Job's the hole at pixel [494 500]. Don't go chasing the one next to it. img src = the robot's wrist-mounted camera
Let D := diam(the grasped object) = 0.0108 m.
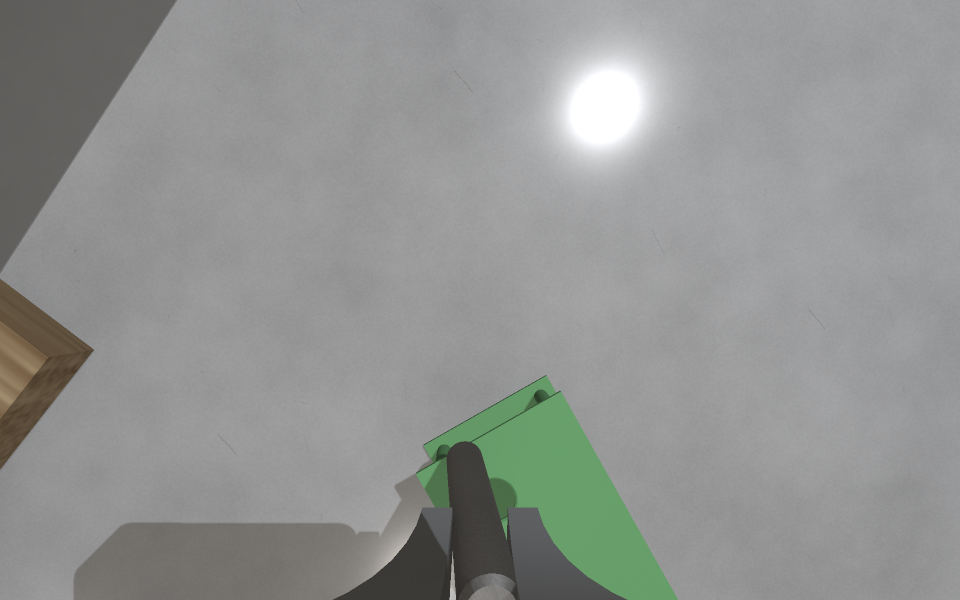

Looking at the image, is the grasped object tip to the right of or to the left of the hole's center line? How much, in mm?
left, 8.2 mm
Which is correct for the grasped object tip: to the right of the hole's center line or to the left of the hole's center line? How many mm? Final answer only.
left, 8.2 mm
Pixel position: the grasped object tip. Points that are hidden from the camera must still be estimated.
[464, 457]
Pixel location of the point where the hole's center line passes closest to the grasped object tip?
[494, 504]
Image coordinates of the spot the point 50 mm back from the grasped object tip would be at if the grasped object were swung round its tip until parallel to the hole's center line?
[463, 538]
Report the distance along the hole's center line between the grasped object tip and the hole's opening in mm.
2.4 mm
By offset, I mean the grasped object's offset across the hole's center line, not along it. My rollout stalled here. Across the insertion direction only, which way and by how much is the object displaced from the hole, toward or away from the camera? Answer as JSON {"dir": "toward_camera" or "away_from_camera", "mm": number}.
{"dir": "toward_camera", "mm": 14.8}
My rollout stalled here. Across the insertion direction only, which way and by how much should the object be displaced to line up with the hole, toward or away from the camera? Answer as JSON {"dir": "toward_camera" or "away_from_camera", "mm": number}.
{"dir": "away_from_camera", "mm": 14.8}
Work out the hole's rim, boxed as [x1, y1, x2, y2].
[472, 479, 515, 522]
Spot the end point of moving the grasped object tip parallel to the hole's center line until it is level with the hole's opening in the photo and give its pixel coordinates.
[464, 455]
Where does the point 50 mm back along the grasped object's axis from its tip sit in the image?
[478, 536]
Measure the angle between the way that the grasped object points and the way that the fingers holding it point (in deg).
15°
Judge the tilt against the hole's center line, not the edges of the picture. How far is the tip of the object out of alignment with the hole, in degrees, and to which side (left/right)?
3 degrees, left
